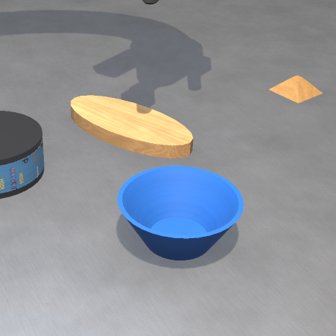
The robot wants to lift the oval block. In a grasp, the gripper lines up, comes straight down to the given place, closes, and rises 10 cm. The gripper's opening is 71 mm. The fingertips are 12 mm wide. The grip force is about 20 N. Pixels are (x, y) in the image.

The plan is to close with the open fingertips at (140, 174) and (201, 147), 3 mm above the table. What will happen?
A finger catches its edge, and pushes it aside.
